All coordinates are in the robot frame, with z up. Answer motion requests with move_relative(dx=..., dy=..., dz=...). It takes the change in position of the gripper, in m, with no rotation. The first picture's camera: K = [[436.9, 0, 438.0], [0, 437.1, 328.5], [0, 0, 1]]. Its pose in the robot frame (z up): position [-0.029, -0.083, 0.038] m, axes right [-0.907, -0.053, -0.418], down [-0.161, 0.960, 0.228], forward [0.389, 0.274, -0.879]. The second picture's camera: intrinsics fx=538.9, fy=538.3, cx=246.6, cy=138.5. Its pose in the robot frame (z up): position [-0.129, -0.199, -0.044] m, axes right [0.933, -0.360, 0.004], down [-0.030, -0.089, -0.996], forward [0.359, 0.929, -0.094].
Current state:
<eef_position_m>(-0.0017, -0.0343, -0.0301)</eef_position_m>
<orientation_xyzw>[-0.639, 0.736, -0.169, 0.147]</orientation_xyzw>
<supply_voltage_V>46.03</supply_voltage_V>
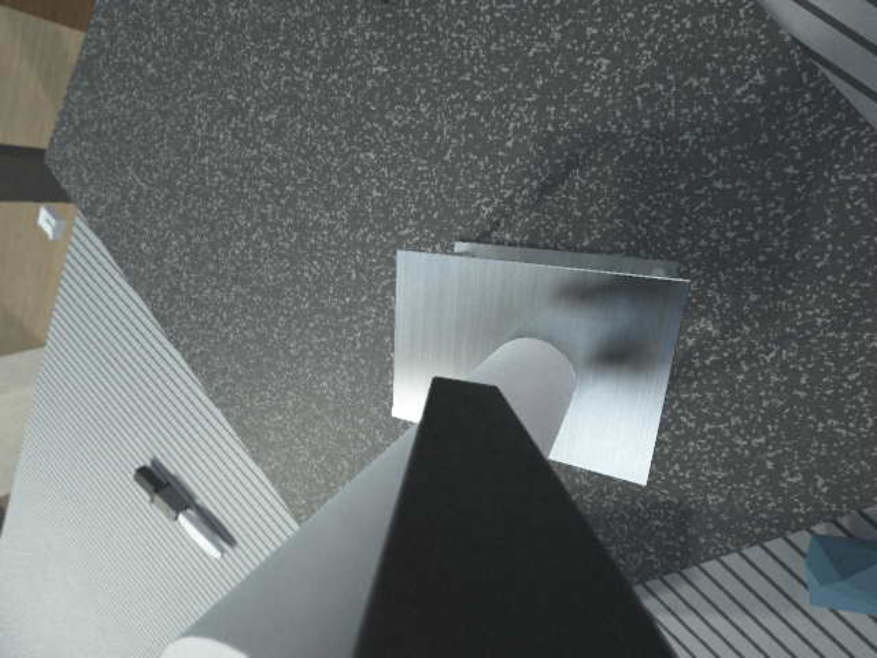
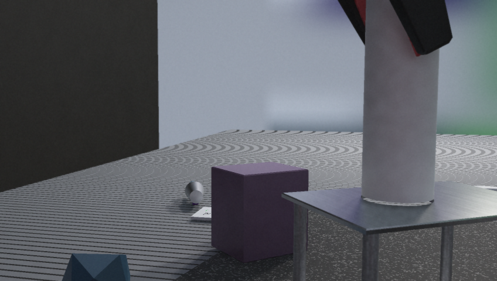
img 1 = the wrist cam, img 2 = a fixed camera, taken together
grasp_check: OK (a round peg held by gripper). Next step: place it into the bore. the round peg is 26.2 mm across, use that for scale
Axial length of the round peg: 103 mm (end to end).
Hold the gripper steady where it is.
move_relative(dx=0.0000, dy=0.0000, dz=0.0000)
